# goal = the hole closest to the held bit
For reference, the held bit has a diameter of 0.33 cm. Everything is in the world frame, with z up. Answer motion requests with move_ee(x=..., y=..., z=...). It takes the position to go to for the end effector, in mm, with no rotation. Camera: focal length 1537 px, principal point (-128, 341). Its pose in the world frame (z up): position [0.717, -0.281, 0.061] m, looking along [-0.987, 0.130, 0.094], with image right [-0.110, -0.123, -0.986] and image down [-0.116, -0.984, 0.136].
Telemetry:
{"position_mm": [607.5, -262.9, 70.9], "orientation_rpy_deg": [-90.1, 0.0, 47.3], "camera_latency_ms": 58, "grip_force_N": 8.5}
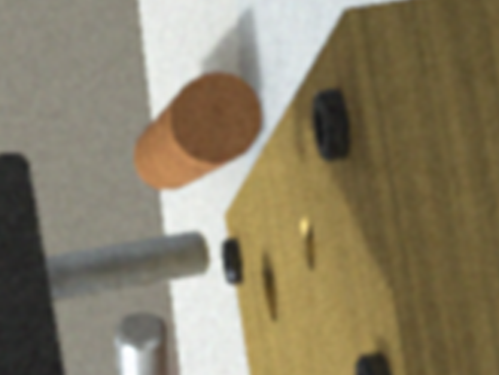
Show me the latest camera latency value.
58 ms
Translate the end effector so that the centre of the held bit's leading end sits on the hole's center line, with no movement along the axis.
move_ee(x=608.3, y=-263.5, z=70.9)
